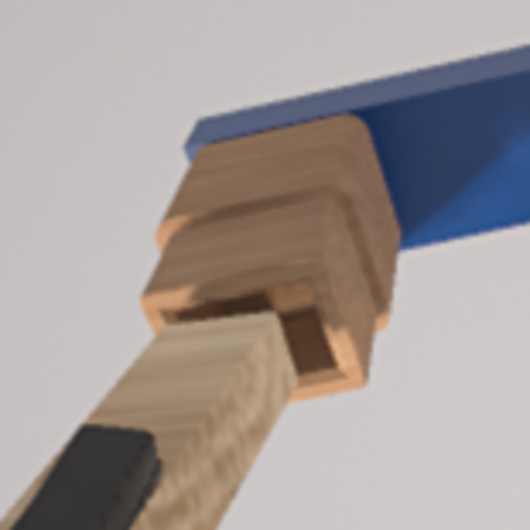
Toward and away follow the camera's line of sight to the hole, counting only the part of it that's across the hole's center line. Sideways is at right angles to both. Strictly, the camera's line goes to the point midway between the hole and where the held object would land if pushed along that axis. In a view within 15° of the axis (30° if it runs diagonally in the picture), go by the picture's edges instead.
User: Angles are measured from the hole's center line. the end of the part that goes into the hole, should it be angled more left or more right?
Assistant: left

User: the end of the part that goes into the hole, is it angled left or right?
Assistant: right

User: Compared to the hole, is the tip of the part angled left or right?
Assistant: Right.

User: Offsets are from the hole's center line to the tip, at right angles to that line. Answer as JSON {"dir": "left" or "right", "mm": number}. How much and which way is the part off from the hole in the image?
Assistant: {"dir": "left", "mm": 3}
